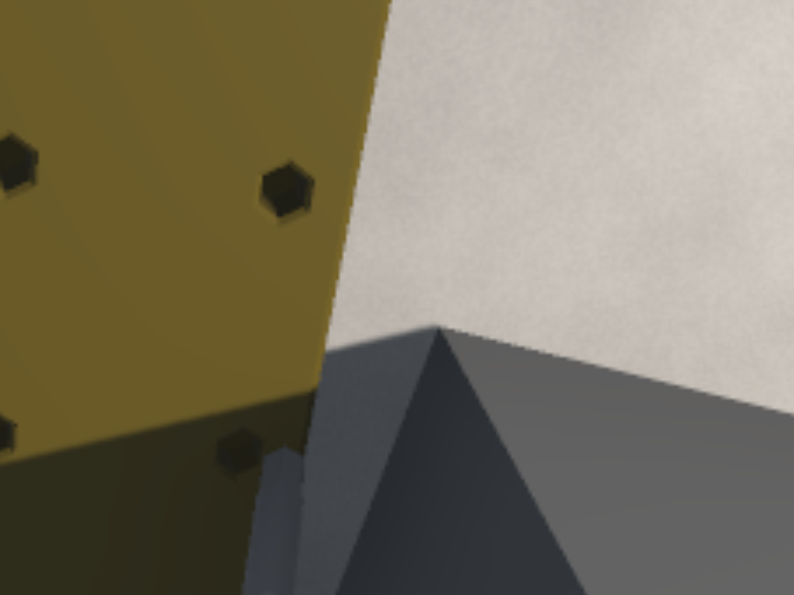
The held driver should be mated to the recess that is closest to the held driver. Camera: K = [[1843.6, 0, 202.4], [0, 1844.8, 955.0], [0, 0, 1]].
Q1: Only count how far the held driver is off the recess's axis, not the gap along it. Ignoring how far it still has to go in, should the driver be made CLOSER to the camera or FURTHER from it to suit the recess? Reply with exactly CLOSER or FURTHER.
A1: CLOSER

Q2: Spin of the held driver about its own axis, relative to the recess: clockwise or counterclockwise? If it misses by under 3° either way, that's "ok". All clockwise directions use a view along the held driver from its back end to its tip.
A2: counterclockwise

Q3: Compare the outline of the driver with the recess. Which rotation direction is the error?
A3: Counterclockwise

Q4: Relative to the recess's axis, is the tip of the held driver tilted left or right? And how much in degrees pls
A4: 12° right

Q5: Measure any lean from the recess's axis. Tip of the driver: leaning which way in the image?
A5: Right

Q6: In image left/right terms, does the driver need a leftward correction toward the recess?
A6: Yes
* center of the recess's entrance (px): (240, 454)
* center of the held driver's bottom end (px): (284, 466)
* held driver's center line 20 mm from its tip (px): (275, 539)
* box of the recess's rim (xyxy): [218, 433, 262, 476]
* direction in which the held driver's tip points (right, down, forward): [0.09, -0.67, 0.74]
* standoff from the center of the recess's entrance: 2.2 mm
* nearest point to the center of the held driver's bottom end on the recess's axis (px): (243, 462)
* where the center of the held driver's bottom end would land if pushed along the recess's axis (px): (281, 459)
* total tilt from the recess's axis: 13°
